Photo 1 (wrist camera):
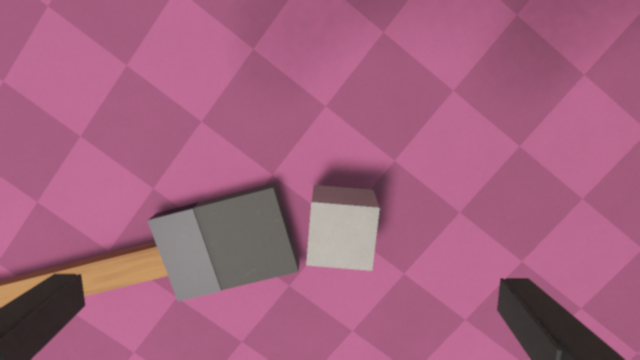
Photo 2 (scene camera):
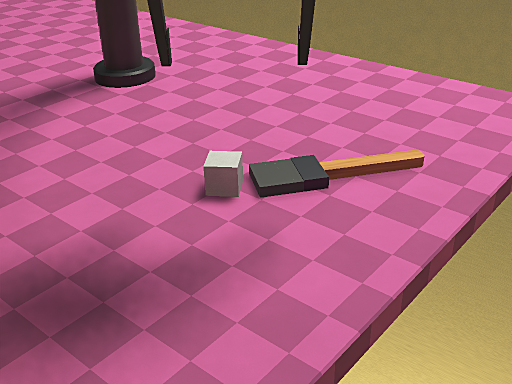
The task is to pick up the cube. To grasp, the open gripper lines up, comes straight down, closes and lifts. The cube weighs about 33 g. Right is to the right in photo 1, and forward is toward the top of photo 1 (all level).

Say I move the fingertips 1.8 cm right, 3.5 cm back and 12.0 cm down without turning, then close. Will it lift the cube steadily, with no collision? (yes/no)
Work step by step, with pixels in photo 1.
Open fingertips: (241, 243) and (446, 245)
Their height above the table: 1.8 cm
Way in: clear.
The fingers overlap it by 1.5 cm from their tips.
Width at the pads: 3.3 cm
Once gripped, the pads press on it head-on.
Weight: about 33 g
Center of mass: (341, 225), 1.0 cm horizontally from the middle of where it's gripped
The pads can hold that.
Answer: yes

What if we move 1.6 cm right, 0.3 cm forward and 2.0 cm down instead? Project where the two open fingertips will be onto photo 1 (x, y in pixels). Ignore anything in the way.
(168, 251) and (528, 254)

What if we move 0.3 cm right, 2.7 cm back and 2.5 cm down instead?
(142, 328) and (474, 332)

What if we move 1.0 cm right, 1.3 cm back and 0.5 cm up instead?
(116, 346) and (538, 352)

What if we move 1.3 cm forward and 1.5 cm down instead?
(102, 223) and (482, 226)

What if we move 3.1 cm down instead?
(132, 245) and (464, 248)
